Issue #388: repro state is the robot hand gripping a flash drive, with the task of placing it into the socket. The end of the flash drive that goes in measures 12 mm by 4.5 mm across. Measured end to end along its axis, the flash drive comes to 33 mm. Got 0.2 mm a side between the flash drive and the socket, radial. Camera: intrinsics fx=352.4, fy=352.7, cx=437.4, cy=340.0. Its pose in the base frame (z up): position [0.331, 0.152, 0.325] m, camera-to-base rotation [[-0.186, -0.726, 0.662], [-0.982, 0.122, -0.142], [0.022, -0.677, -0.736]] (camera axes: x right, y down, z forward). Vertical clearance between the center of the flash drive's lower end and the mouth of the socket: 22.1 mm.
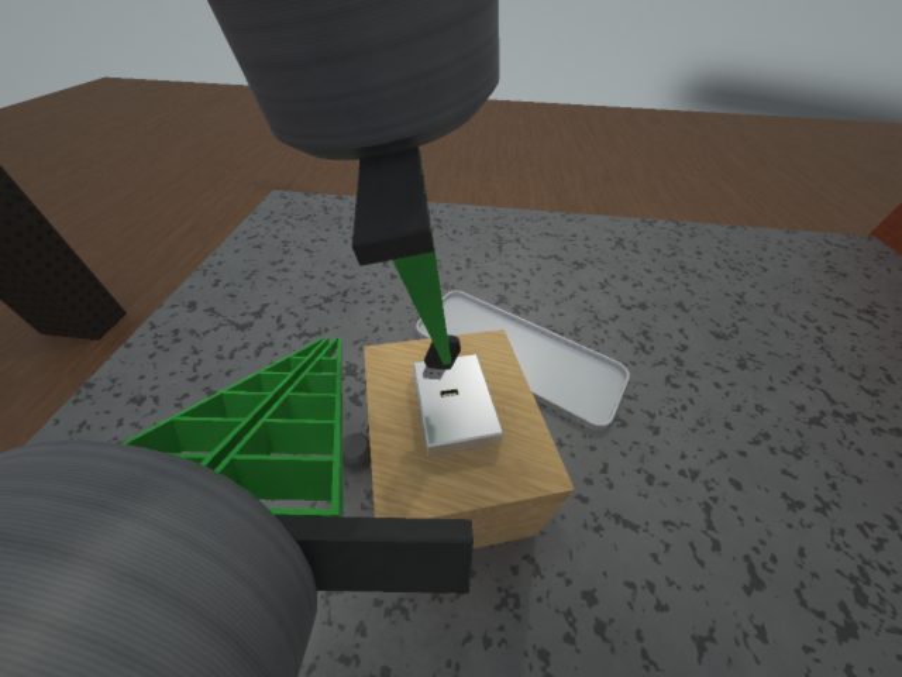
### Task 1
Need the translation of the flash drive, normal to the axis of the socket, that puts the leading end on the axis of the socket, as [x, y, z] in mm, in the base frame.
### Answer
[0.5, -12.9, 0.0]
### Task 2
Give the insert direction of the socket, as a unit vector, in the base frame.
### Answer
[0.00, 0.00, -1.00]
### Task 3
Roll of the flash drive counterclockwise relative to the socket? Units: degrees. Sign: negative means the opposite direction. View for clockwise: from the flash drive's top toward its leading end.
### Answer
1
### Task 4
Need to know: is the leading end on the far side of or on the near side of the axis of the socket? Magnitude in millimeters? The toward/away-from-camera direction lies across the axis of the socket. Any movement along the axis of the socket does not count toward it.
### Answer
3.5 mm to the near side
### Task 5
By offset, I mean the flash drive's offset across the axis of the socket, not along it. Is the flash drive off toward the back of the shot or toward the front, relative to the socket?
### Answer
Toward the front
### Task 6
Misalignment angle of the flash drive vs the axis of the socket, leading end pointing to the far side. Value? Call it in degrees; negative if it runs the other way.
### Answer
-9
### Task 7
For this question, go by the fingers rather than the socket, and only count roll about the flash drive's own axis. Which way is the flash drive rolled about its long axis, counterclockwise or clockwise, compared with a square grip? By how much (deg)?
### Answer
4° counterclockwise
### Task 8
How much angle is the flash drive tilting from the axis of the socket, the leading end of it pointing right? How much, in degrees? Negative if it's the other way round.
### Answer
-18
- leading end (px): [431, 376]
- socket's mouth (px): [449, 392]
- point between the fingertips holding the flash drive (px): [446, 352]
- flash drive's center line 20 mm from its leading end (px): [442, 354]
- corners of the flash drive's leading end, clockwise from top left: [422, 373], [439, 374], [440, 380], [423, 378]
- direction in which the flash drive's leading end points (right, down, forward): [-0.34, 0.73, 0.59]
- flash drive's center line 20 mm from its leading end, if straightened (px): [431, 356]
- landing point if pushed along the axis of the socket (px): [431, 396]
